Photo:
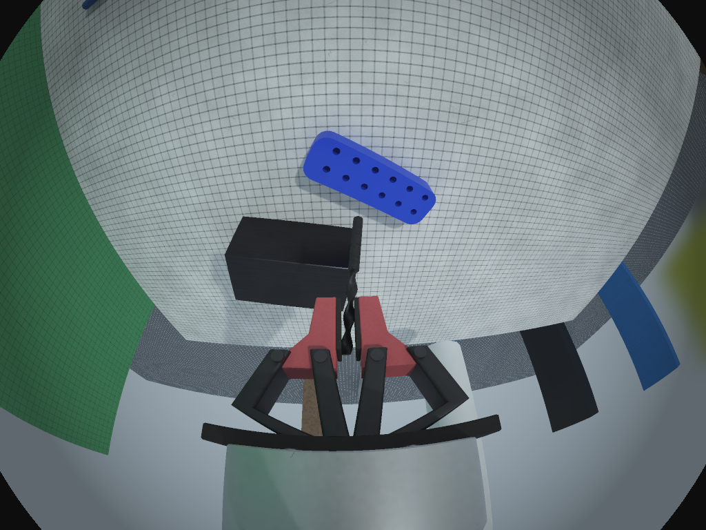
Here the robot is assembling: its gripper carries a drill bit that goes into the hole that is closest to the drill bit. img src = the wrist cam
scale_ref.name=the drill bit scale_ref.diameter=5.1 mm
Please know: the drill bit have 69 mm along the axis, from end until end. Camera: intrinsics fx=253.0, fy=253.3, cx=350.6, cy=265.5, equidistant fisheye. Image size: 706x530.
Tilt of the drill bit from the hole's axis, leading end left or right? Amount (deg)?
right, 8 degrees
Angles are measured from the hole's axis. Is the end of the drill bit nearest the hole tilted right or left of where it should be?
right
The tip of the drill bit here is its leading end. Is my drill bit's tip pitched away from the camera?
No.
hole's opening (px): [356, 160]
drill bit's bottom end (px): [358, 218]
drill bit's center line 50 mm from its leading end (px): [349, 310]
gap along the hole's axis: 80 mm
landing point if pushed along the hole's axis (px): [352, 161]
